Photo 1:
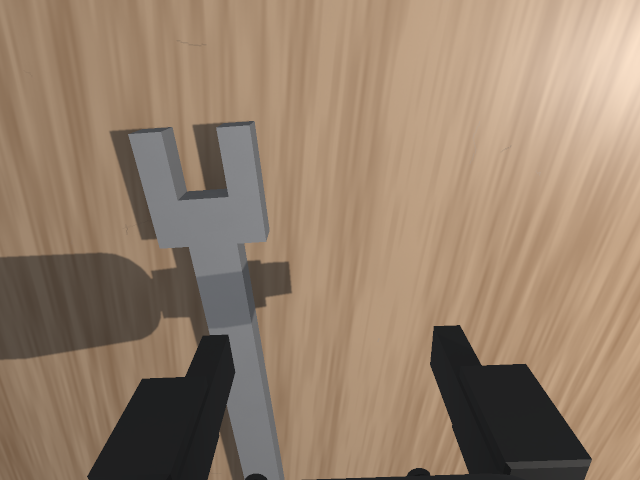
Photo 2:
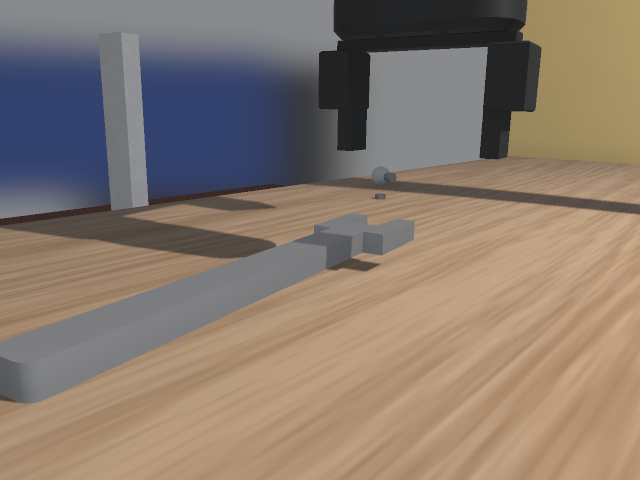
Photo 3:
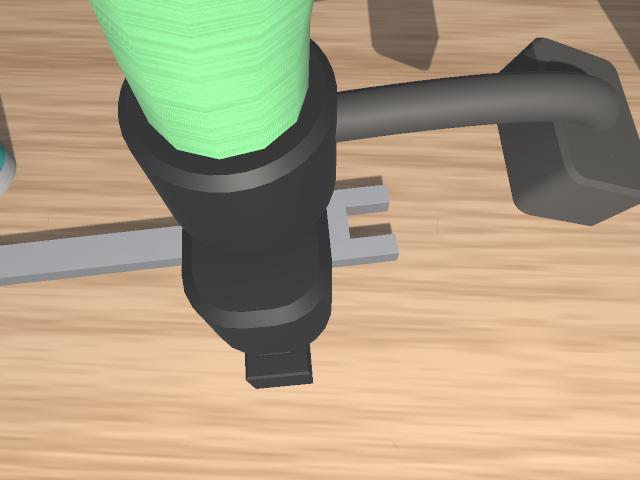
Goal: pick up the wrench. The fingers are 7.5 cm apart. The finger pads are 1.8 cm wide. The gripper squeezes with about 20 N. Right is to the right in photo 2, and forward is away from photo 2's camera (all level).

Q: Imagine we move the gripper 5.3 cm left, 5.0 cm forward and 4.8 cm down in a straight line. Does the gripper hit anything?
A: No.
